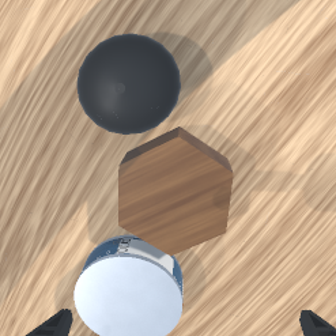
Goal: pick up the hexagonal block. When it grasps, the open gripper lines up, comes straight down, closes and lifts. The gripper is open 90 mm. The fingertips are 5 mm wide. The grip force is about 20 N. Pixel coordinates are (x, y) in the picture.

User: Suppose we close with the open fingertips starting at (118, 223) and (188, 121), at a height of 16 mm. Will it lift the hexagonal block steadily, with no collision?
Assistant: Yes.
